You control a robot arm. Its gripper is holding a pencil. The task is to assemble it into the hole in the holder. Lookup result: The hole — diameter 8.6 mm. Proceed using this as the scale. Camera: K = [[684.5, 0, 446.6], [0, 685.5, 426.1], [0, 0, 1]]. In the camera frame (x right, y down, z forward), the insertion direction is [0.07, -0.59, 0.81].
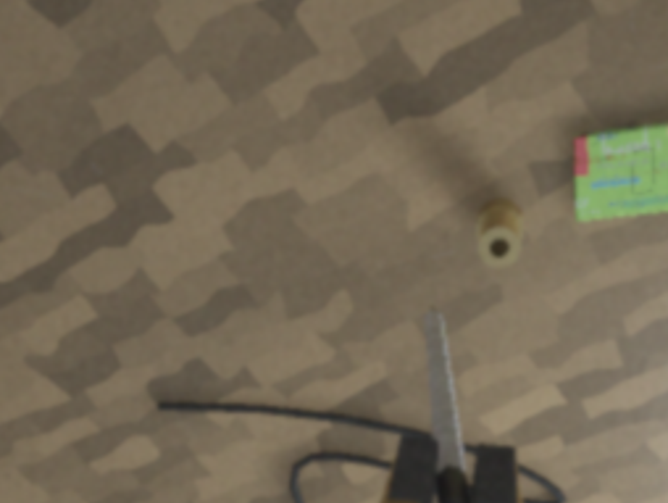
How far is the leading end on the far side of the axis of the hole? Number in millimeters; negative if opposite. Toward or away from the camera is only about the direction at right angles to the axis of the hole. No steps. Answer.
14
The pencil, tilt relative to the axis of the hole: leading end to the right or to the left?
Left
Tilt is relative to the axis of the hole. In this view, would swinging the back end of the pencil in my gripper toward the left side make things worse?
No
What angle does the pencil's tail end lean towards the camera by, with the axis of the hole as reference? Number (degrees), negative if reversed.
10
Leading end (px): (432, 306)
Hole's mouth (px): (499, 247)
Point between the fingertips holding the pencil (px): (455, 472)
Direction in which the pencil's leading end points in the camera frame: [-0.05, -0.45, 0.89]
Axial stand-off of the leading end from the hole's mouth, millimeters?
Unclear from this far: roughly 20 to 51 mm. A closer look would settle it.
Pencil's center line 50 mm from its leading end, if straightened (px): (418, 373)
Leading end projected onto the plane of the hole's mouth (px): (438, 272)
